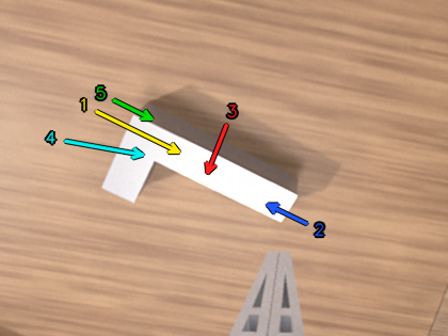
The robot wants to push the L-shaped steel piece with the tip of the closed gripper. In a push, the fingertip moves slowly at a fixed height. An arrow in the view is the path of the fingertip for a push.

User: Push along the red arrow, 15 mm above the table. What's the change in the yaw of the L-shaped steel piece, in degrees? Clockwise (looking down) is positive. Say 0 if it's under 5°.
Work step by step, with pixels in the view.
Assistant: The push goes from (226, 125) to (207, 172).
In the view, it goes mostly down.
The center of mass is at (195, 163).
The push's line passes right of the center of mass.
Pushing down, right of the center of mass, turns it clockwise.
Answer: 18
